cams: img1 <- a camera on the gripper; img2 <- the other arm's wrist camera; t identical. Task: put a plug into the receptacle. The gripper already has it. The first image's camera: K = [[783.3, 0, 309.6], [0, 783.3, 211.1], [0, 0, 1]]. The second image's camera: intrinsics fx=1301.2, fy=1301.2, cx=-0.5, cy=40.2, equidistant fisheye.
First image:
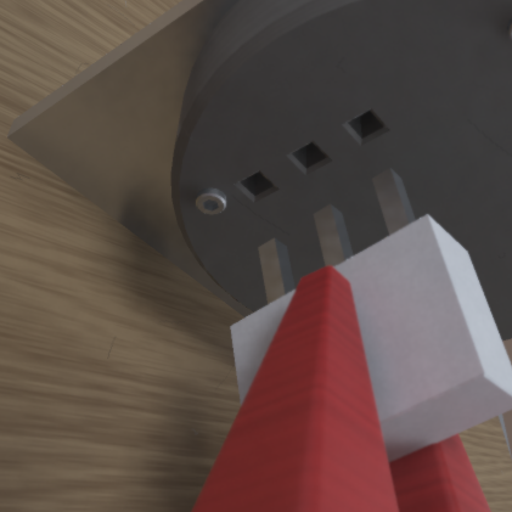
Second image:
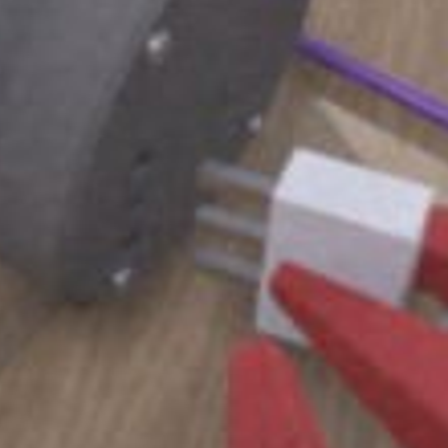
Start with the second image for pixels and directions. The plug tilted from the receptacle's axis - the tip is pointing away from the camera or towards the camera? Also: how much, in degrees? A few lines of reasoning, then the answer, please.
If it were straight, the plug would be seen about 76° from end-on
It's seen about 77° from end-on
Its rear end leans 77 - 76 = 1° away from the camera, so its tip points towards the camera
=> towards, 1°
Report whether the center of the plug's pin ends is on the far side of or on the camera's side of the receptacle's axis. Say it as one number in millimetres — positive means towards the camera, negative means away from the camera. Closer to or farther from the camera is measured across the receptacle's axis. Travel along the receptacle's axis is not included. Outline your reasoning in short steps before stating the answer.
The second image: tip at (198, 216), receptacle at (136, 204)
The first image: tip at (327, 213), receptacle at (309, 158)
Let g be the gap along the axis, d the offset away from the second image's camera, and s the offset downward in the second image
s ≈ -3.7 mm
In the second image it looks 11.2 mm out along the axis: 0.96 g + 0.29 d = 11.2
In the first image it looks 9.4 mm out along the axis: 0.67 g + 0.71 d - 0.2 s = 9.4
Solving: g = 11.2 mm, d = 1.7 mm
=> -1.7
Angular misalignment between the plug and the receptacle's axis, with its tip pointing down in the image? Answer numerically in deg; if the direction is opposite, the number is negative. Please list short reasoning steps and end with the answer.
Tip at (198, 216)
30 mm back along its center line: (348, 264)
If it were straight, that would be at (335, 292)
The difference has a component of 30.5 px up in the image
At about 5.48 px/mm, that's 30.5 / 5.48 = 5.6 mm
Its rear end leans asin(5.6 / 30) = 11° that way, so its tip points down in the image
=> 11
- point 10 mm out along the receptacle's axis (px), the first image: (309, 198)
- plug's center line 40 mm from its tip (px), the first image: (383, 433)
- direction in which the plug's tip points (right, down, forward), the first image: [-0.18, -0.75, 0.63]
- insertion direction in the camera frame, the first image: [0.00, -0.72, 0.69]
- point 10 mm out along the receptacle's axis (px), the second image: (181, 229)
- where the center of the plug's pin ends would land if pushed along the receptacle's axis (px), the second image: (148, 189)
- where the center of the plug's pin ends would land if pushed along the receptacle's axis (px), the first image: (326, 168)
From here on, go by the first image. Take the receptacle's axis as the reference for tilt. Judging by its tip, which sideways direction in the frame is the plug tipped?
Left
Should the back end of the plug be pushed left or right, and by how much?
Left, 10°
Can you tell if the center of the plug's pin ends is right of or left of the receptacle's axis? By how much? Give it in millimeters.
right, 3.1 mm
